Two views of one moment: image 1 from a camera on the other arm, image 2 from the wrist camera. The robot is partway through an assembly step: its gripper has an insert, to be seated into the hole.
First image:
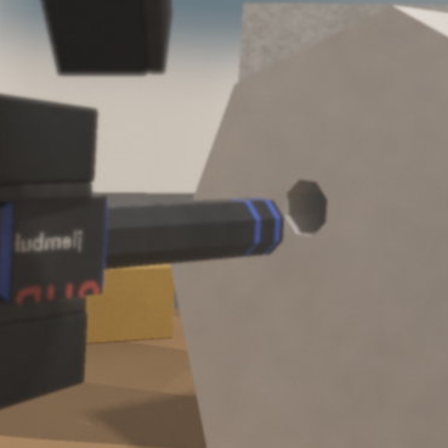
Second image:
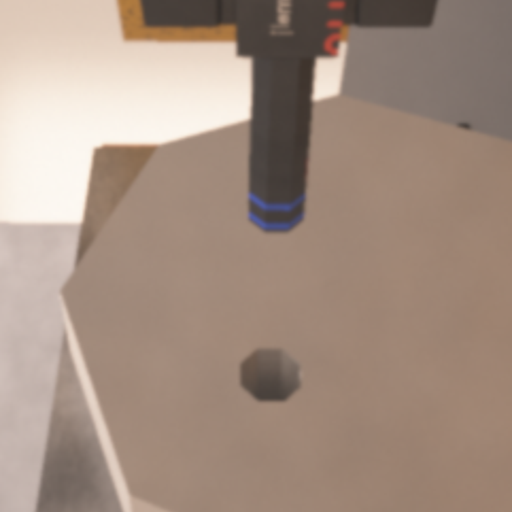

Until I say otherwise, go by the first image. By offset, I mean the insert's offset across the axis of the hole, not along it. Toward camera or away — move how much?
11 mm away from the camera.
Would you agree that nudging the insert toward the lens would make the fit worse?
Yes
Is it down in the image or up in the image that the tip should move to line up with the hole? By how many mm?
2 mm up
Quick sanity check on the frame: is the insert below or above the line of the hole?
Below
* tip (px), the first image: x=264, y=225
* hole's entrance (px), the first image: x=305, y=207
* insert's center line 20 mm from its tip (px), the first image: x=149, y=233
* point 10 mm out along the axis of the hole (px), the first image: x=260, y=210
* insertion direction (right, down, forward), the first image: [0.70, 0.00, 0.72]
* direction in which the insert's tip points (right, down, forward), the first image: [0.70, 0.00, 0.71]
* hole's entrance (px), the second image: x=270, y=374
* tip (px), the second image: x=275, y=211
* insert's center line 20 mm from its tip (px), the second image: x=281, y=99
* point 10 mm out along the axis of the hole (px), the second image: x=272, y=331
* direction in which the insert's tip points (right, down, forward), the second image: [0.00, 0.75, 0.67]
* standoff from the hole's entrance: 21 mm
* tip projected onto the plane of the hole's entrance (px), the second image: x=271, y=306
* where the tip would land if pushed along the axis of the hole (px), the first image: x=362, y=219
